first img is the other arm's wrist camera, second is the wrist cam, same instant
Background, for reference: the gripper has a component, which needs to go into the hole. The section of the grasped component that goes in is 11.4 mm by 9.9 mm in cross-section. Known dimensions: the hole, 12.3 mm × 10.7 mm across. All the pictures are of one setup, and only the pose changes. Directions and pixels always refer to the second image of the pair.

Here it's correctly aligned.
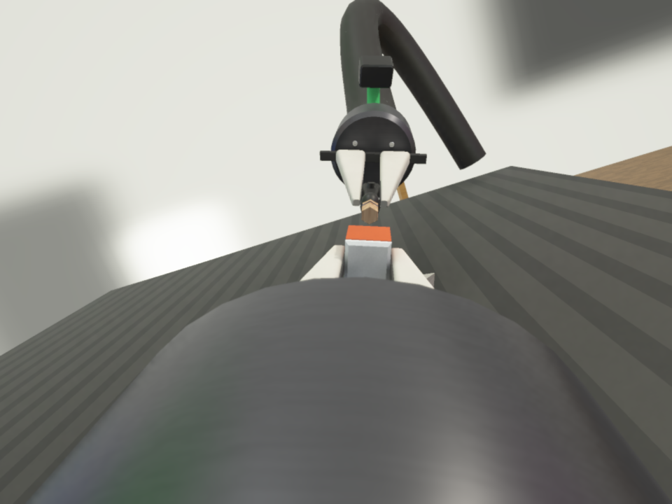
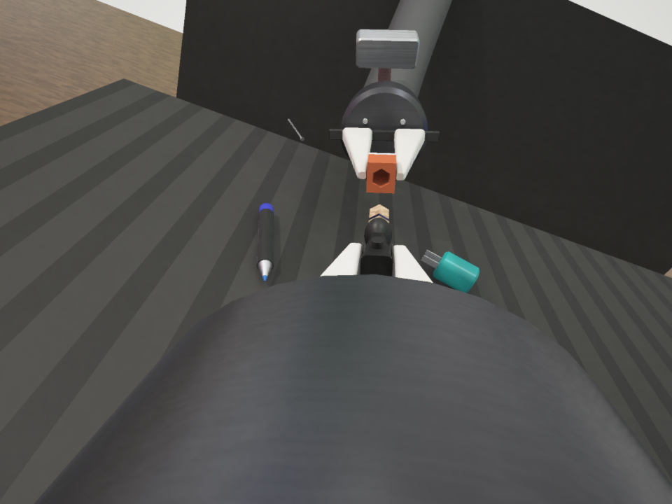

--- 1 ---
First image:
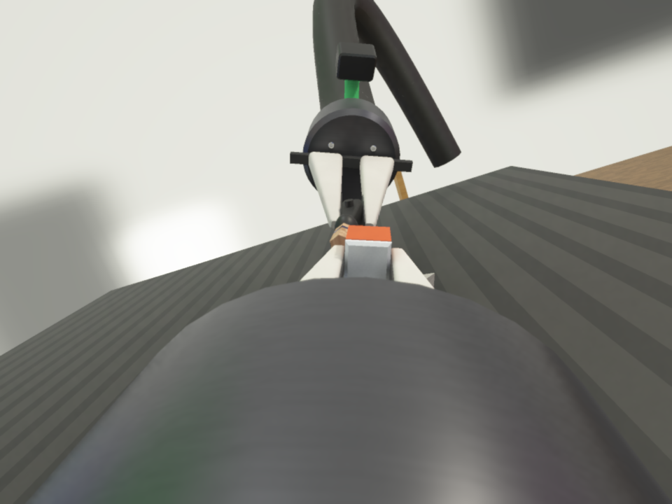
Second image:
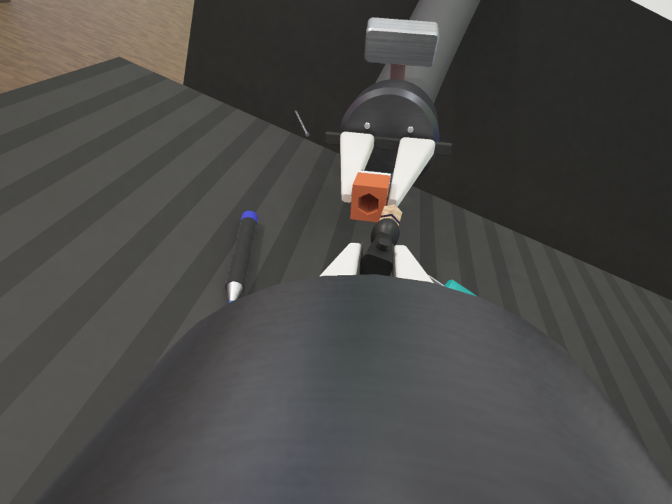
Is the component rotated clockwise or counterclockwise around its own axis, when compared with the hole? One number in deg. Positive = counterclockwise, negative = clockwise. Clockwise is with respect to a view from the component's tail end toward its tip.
-12
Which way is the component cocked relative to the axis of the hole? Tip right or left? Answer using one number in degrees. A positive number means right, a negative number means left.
3
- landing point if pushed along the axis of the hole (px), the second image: [392, 209]
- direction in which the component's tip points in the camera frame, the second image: [0.24, -0.49, 0.84]

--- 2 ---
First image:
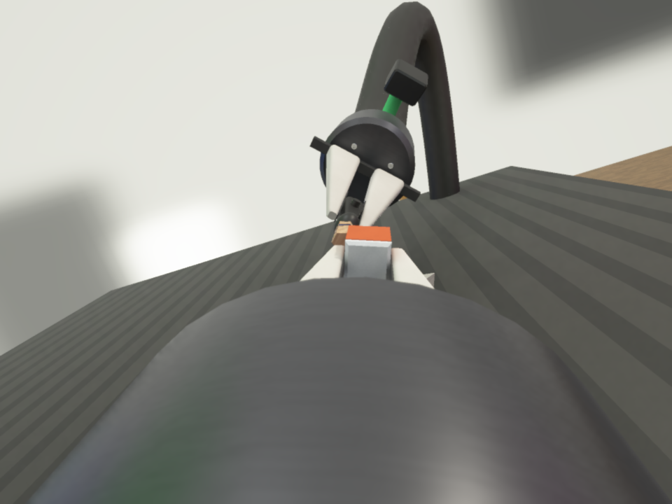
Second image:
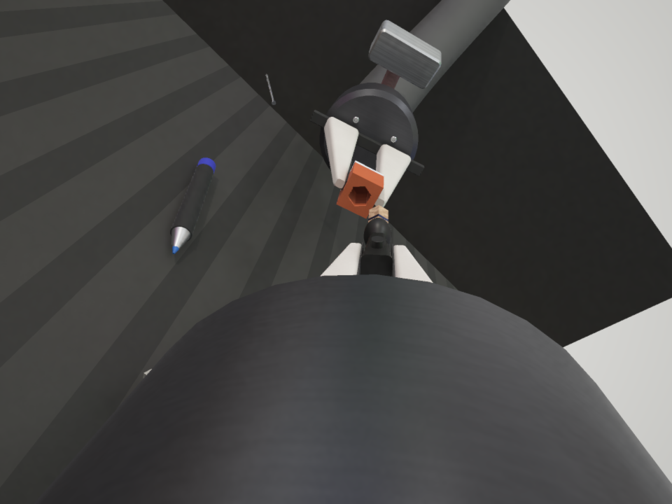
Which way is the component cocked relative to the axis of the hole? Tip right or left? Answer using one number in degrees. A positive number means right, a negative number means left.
0
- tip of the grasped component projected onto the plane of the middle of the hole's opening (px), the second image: [378, 207]
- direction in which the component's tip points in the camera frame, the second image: [0.11, -0.48, 0.87]

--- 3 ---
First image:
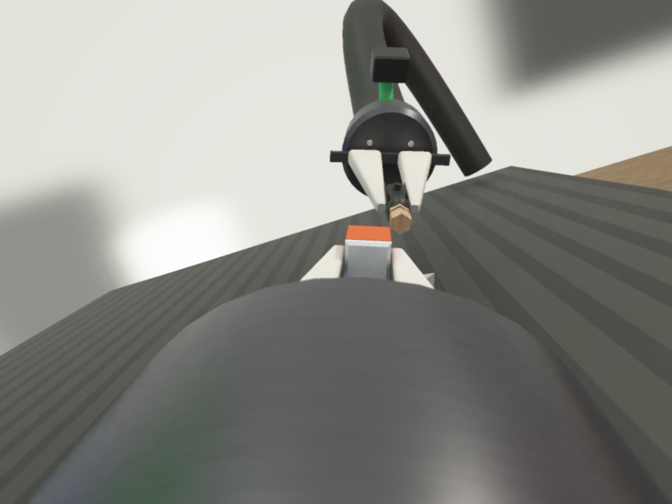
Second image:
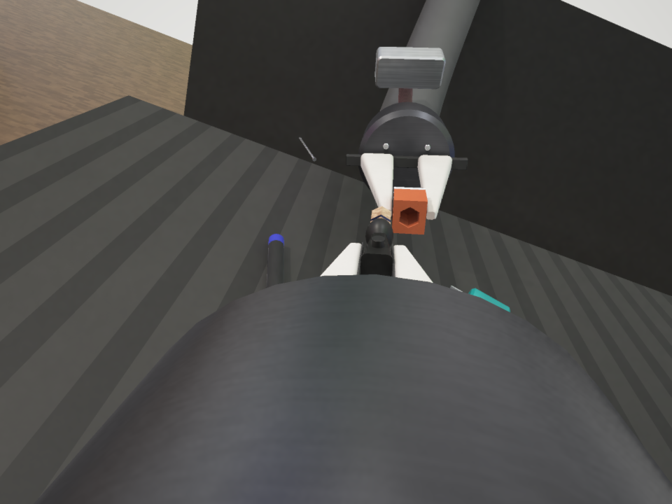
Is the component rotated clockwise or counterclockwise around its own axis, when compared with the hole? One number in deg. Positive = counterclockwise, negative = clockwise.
0
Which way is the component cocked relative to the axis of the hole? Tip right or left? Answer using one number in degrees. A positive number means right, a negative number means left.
0
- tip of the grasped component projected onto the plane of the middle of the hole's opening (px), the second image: [382, 204]
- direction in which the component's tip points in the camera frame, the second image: [0.13, -0.47, 0.87]
